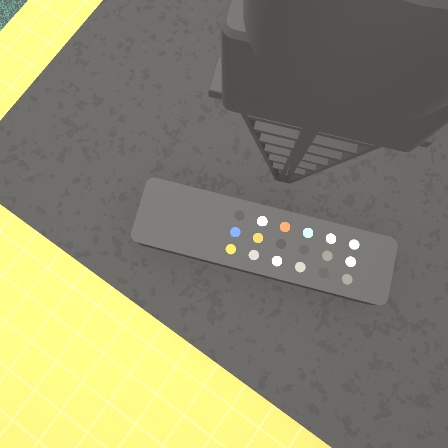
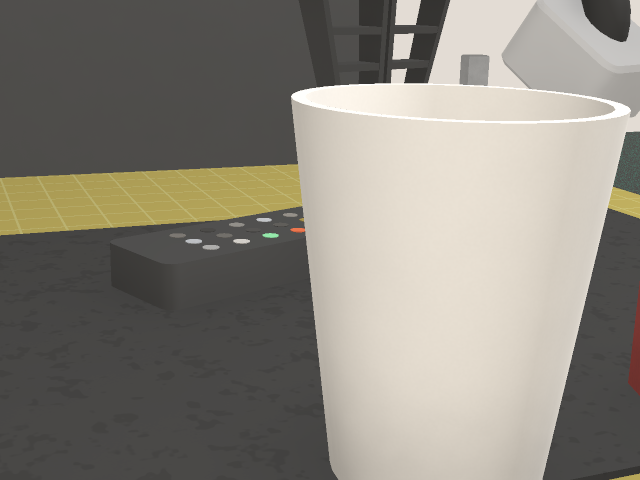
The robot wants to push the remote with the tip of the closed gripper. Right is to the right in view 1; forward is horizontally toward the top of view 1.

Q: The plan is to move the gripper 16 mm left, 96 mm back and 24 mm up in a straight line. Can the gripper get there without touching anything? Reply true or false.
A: false
